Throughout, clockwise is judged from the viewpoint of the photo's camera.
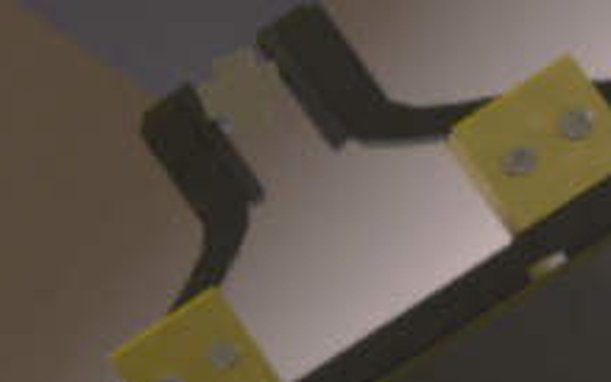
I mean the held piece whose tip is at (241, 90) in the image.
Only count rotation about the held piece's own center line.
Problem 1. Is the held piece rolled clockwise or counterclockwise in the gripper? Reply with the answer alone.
clockwise
